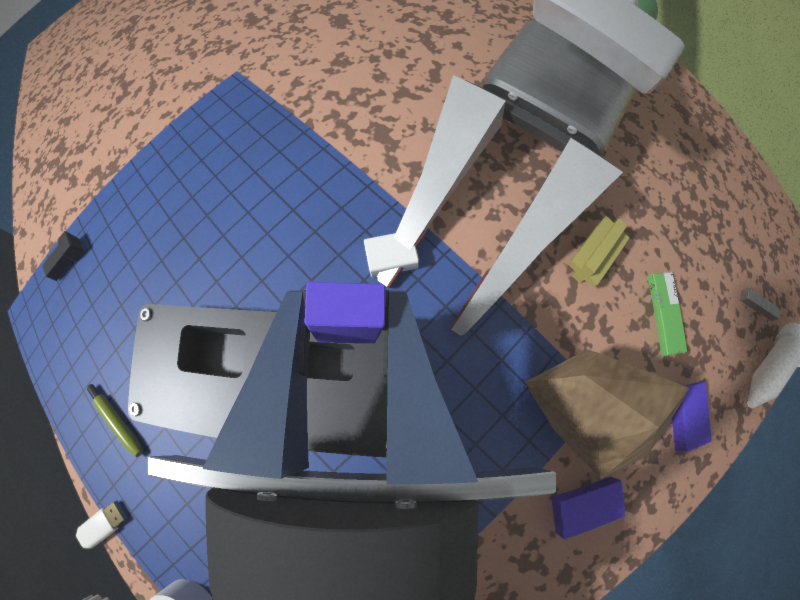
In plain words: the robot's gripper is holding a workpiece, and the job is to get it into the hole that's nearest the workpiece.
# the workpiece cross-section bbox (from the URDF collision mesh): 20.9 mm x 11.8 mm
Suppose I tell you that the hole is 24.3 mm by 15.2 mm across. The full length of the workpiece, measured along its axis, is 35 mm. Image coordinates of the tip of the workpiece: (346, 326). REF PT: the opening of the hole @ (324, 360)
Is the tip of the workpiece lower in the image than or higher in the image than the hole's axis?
Higher
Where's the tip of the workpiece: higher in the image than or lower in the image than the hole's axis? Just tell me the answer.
Higher
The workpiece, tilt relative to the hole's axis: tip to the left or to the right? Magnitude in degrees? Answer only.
7 degrees left
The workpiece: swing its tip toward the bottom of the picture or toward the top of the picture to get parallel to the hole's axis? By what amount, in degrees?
0 degrees
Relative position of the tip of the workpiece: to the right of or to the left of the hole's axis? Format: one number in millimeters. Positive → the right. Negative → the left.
+12
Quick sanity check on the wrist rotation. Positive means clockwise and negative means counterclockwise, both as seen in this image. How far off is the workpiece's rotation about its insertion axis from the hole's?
-3°
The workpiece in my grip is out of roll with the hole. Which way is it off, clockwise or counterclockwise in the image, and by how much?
Counterclockwise, by 3°.
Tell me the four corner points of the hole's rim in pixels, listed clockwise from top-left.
(297, 340), (355, 344), (352, 381), (294, 377)
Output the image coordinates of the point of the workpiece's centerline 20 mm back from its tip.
(345, 315)
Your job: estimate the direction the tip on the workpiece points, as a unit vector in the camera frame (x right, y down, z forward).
[-0.12, 0.23, 0.96]
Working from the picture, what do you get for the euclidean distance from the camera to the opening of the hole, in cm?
15.9 cm
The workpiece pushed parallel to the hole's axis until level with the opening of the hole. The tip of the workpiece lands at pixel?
(354, 336)
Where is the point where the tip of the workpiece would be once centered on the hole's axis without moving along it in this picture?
(311, 354)
